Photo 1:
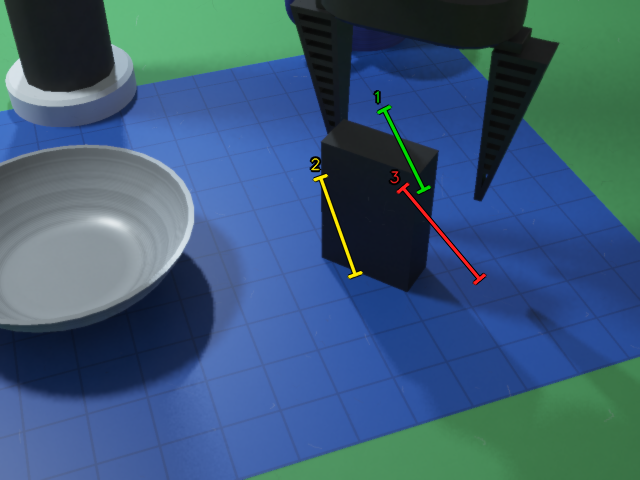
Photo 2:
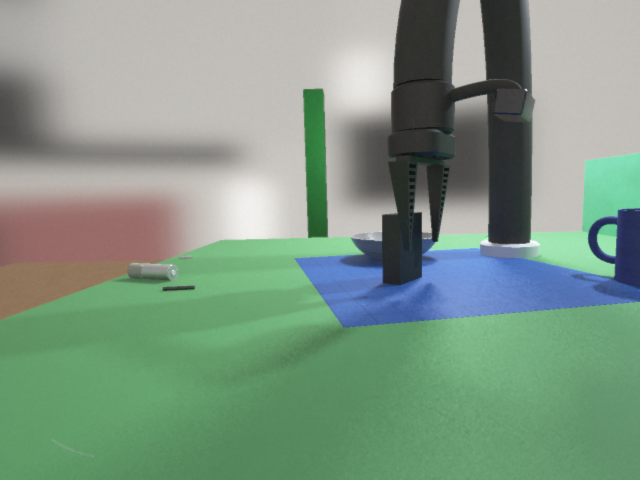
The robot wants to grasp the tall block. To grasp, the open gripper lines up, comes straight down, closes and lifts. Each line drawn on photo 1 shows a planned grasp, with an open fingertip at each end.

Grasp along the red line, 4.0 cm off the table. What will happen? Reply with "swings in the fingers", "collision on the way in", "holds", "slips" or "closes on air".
slips
